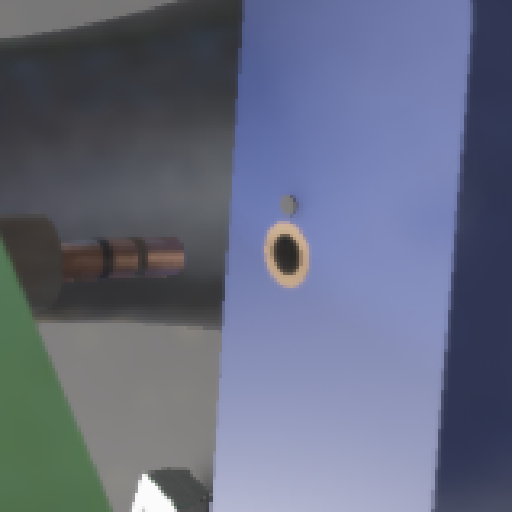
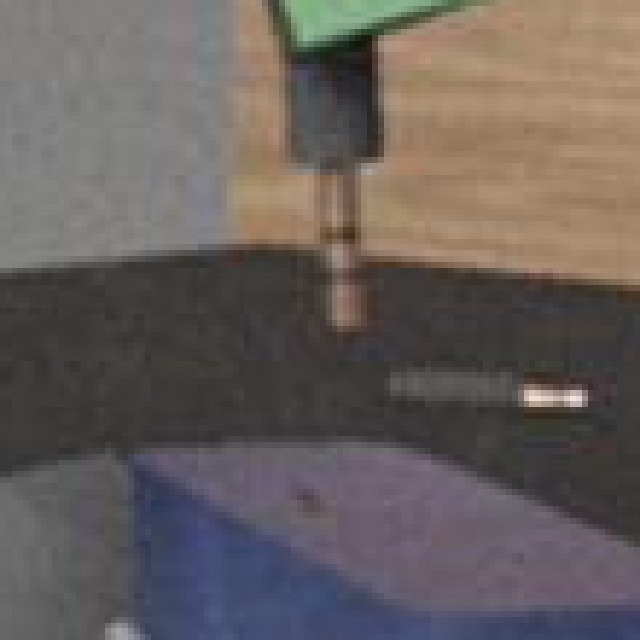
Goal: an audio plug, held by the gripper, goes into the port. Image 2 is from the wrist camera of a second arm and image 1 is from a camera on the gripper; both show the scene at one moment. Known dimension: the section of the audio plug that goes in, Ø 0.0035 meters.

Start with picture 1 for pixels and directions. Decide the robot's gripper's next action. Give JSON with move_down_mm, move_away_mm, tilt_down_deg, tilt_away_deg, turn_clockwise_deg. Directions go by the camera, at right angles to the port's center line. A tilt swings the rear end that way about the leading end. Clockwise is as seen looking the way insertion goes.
{"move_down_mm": 1.2, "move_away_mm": 3.0, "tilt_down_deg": 4, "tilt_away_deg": -4, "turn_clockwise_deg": 0}

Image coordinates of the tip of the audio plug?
(177, 255)

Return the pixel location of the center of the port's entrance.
(287, 254)

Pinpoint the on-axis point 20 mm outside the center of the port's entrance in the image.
(115, 276)

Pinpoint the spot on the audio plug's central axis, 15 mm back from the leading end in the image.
(29, 262)

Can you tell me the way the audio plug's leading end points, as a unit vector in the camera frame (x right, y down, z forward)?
[0.89, 0.02, 0.45]

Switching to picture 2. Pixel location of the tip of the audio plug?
(346, 329)

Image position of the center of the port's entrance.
(322, 508)

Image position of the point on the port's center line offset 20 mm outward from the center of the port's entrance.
(330, 275)

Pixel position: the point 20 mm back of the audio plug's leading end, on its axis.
(332, 89)

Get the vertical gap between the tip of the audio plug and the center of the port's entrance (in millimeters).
15 mm

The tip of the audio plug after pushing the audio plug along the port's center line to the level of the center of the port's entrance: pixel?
(339, 503)

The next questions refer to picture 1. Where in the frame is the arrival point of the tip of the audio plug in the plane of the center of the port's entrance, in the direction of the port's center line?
(306, 239)

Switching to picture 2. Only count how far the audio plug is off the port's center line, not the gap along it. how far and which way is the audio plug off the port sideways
1 mm right

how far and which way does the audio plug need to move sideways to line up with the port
1 mm left
